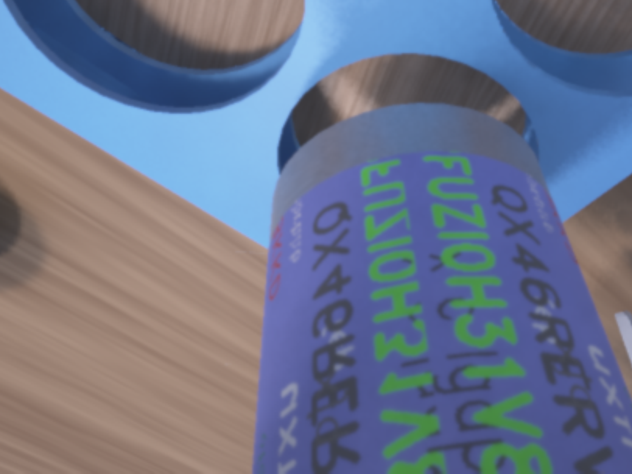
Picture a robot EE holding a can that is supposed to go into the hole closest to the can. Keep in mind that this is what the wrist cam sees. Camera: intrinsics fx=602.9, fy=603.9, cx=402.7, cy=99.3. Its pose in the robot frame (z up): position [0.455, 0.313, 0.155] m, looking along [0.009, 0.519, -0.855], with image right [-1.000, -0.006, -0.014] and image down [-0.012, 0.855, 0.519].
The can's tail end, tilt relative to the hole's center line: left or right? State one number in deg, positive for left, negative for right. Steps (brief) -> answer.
Leading end at (408, 199)
50 mm back along its center line: (443, 432)
If it were straight, that would be at (405, 411)
The difference has a component of 39.0 px right
At about 6.24 px/mm, that's 39.0 / 6.24 = 6.2 mm
Its tail end leans asin(6.2 / 50) = 7° that way, so its leading end points left
So: -7

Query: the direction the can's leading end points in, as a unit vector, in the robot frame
[0.13, -0.14, -0.98]

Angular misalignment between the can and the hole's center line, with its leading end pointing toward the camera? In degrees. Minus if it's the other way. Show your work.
Leading end at (408, 199)
50 mm back along its center line: (443, 432)
If it were straight, that would be at (405, 411)
The difference has a component of 26.0 px away from the camera
At about 3.61 px/mm, that's 26.0 / 3.61 = 7.2 mm
Its tail end leans asin(7.2 / 50) = 8° that way, so its leading end points toward the camera
So: 8

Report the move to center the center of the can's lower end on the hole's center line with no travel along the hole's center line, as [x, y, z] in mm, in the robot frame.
[0.1, 0.7, 0.0]

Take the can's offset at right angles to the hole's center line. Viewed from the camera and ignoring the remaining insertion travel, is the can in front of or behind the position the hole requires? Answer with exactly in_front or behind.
in_front
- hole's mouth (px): (407, 170)
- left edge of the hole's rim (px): (277, 168)
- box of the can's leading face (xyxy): [282, 104, 530, 273]
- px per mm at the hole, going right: 4.1
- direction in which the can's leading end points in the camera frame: [-0.11, -0.63, 0.77]
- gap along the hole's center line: 11.9 mm
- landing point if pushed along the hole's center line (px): (408, 167)
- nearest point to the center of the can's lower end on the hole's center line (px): (407, 202)
